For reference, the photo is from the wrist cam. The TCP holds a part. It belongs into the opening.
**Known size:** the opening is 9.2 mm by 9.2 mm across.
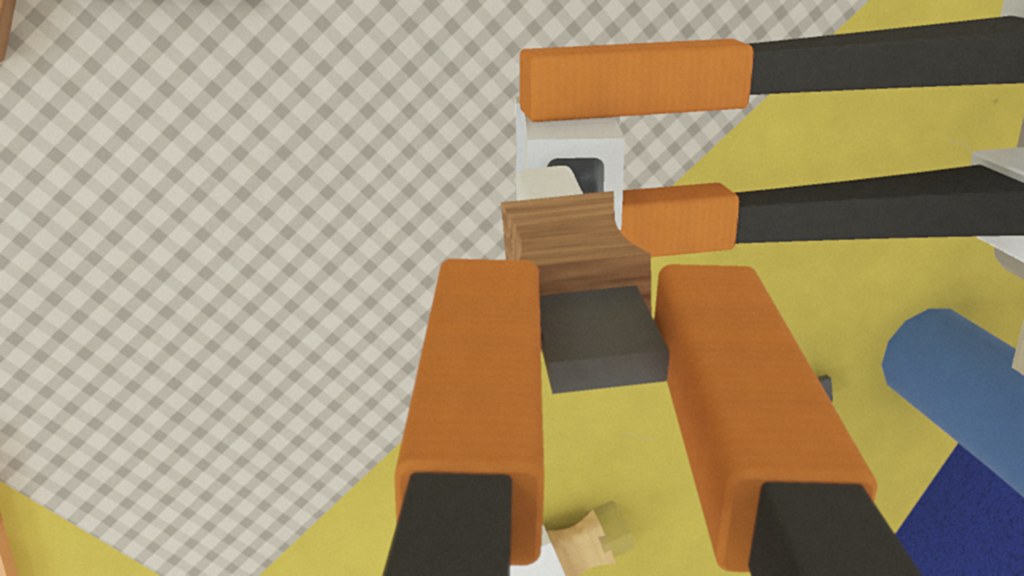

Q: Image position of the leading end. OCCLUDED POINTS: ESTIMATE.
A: (544, 194)
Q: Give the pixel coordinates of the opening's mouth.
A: (575, 185)
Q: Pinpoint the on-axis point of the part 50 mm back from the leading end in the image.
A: (599, 343)
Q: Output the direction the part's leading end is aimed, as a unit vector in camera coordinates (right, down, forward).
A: [-0.09, -0.41, 0.91]
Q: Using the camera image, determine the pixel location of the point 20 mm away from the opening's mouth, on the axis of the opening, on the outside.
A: (586, 230)
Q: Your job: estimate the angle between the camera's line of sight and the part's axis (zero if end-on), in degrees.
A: 19.9°
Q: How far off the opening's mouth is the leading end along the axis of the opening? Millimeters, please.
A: 4 mm
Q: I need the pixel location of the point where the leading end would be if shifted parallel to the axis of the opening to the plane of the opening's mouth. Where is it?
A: (543, 186)
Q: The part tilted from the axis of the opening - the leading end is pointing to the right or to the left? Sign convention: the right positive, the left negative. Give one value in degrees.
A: -4.1
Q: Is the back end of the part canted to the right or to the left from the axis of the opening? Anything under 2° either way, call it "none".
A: Right
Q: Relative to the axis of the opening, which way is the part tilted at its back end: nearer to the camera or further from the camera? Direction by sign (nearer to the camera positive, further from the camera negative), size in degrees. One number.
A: -0.9
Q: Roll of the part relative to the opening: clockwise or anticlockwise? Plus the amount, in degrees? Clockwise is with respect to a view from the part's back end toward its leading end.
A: Anticlockwise, 3.8°
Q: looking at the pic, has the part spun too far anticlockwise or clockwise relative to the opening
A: anticlockwise
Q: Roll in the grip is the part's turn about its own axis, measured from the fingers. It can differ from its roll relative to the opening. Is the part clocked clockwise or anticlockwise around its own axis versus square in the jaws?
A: Anticlockwise
